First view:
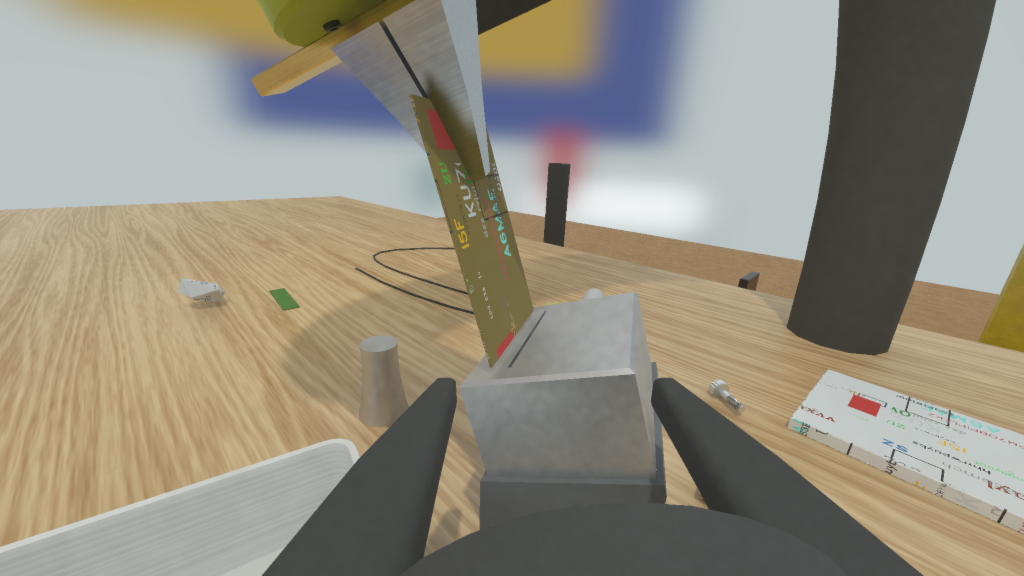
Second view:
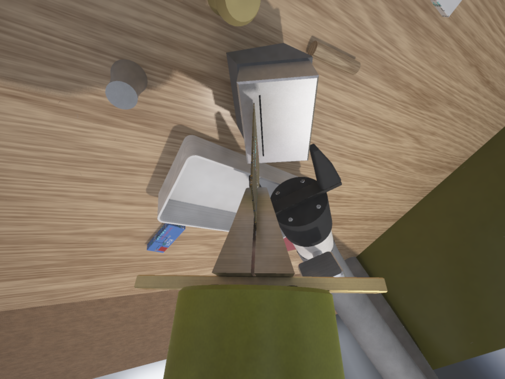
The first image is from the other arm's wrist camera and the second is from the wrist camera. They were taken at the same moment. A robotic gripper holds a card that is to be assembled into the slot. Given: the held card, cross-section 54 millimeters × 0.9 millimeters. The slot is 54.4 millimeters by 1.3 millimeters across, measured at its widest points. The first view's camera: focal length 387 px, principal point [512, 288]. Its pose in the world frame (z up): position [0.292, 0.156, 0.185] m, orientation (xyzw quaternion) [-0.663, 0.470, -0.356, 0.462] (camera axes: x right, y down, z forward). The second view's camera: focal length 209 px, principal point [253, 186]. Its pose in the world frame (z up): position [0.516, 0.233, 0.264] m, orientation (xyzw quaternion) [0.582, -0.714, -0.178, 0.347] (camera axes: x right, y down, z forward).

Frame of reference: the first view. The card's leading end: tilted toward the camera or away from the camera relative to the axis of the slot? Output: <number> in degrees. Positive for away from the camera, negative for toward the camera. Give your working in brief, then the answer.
If it were straight, the card would be seen about 70° from end-on
It's seen about 70° from end-on
Its rear end leans 70 - 70 = 0°
Answer: 0
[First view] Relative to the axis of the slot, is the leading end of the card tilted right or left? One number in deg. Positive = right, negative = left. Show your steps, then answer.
Leading end at [515, 334]
50 mm back along its center line: [481, 209]
If it were straight, that would be at [481, 209]
The difference has a component of 0.0 px right
At about 2.74 px/mm, that's 0.0 / 2.74 = 0.0 mm
Its rear end leans asin(0.0 / 50) = 0° that way
Answer: 0
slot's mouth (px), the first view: [530, 334]
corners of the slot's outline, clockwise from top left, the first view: [543, 312], [546, 311], [511, 365], [508, 366]
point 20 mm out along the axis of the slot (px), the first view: [517, 287]
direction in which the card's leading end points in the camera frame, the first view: [0.25, 0.94, 0.22]
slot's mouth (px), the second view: [261, 129]
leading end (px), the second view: [256, 135]
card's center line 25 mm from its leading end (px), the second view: [256, 153]
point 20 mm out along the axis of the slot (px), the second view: [262, 142]
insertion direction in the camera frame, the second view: [0.01, -0.71, 0.71]
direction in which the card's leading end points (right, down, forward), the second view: [0.01, -0.71, 0.71]
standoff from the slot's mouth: 2.3 mm
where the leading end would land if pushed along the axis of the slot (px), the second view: [256, 133]
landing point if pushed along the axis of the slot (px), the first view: [517, 340]
